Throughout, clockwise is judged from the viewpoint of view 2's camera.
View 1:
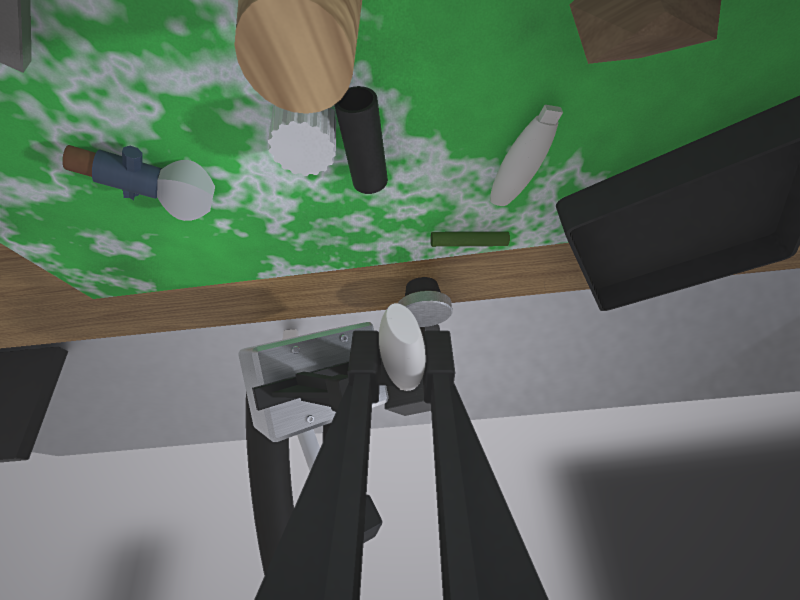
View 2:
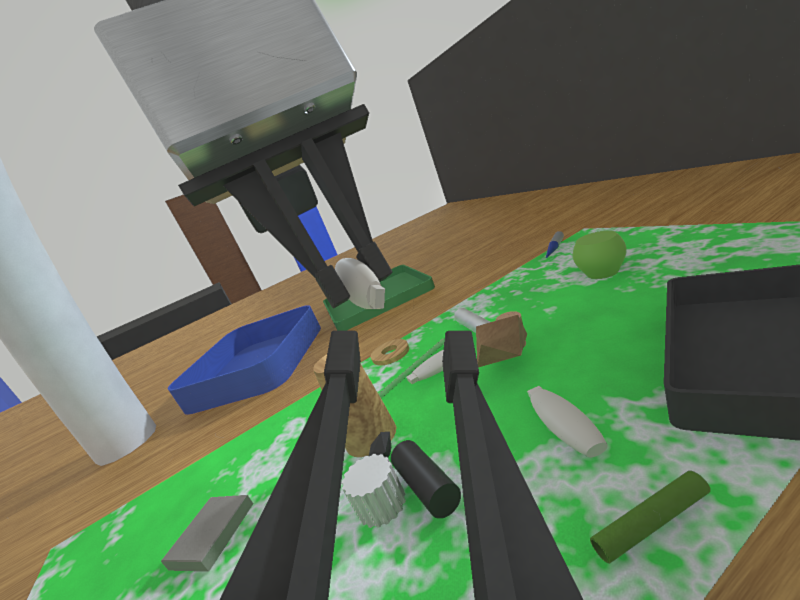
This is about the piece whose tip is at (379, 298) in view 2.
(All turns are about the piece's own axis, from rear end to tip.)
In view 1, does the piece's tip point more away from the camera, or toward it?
away
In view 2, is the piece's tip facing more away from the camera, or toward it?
toward
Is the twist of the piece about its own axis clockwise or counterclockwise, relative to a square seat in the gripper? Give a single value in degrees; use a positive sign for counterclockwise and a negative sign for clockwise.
-28
